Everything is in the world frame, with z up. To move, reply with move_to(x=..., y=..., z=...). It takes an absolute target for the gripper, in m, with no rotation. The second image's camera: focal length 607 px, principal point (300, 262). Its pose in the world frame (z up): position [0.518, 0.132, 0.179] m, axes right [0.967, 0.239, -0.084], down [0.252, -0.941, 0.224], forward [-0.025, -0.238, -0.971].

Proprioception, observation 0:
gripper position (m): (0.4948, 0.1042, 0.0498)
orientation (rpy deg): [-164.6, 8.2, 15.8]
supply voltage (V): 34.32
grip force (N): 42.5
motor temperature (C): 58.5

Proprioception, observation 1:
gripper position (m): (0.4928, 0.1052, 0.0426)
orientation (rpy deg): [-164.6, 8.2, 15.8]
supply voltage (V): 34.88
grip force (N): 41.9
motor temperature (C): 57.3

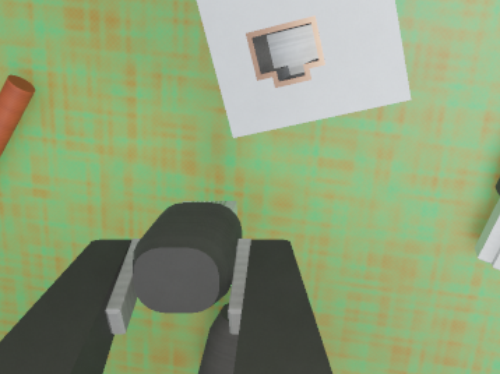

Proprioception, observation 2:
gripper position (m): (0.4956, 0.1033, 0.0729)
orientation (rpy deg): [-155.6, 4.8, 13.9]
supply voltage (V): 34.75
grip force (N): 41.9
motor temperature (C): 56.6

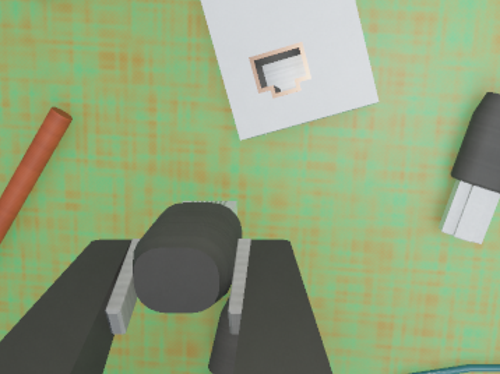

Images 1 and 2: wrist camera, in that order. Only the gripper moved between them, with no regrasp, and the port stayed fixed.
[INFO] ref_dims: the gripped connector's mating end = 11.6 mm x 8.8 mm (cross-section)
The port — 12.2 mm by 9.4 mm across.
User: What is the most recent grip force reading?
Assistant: 41.9 N
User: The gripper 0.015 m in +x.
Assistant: move_to(x=0.5106, y=0.1033, z=0.0729)
